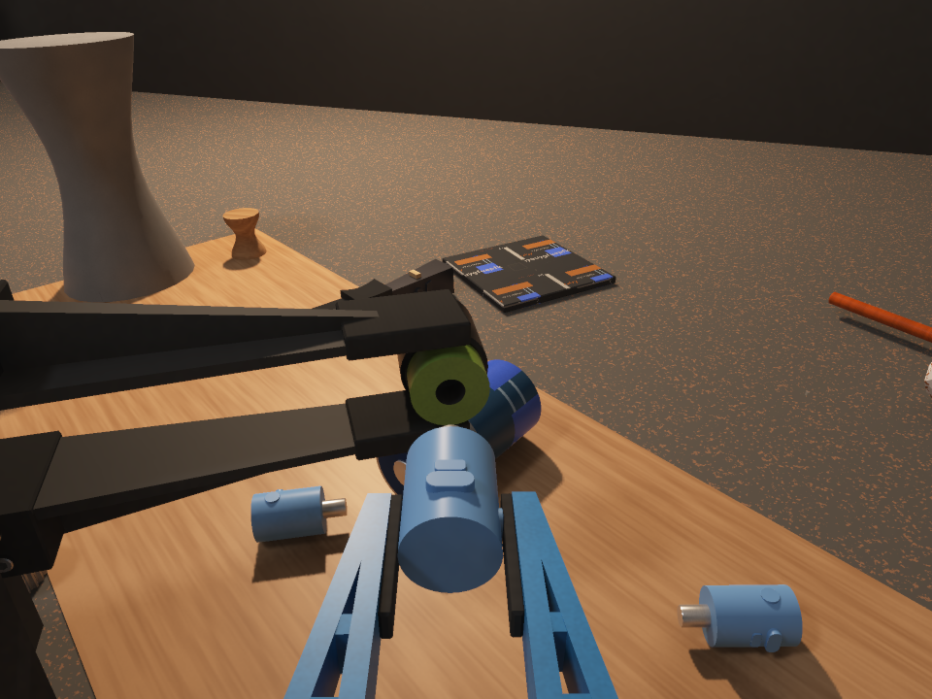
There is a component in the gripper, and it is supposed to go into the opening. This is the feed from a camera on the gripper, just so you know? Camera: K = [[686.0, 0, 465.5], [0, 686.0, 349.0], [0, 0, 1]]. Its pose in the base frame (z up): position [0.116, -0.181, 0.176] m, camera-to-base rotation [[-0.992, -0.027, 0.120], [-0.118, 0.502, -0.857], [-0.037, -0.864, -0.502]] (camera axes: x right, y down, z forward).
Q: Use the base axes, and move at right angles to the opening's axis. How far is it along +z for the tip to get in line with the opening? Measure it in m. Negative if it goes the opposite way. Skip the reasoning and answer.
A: -0.0066
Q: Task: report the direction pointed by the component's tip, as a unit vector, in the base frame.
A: [0.13, -0.99, -0.01]
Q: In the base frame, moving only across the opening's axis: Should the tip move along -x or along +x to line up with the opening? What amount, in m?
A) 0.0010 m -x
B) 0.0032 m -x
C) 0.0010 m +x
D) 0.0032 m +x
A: B
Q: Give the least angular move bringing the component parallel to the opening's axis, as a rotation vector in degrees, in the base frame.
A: [0, 0, 9]
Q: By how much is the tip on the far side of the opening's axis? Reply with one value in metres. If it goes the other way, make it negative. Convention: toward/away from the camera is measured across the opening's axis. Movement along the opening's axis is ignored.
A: -0.0070
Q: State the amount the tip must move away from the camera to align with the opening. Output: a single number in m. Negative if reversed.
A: 0.0070
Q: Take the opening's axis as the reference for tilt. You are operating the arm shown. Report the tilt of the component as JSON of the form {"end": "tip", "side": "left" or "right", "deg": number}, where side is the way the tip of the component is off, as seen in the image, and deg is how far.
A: {"end": "tip", "side": "right", "deg": 8}
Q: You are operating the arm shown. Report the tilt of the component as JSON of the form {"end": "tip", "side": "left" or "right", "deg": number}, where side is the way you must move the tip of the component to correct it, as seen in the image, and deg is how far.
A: {"end": "tip", "side": "left", "deg": 8}
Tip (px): (451, 436)
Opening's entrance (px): (450, 392)
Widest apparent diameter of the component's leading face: 31 px
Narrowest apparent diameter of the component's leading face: 25 px
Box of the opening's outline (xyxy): [435, 379, 465, 404]
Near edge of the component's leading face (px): (447, 424)
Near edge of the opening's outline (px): (447, 379)
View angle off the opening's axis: 34°
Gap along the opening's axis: 0.0258 m
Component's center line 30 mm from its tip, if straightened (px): (478, 549)
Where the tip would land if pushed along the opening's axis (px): (434, 369)
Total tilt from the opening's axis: 9°
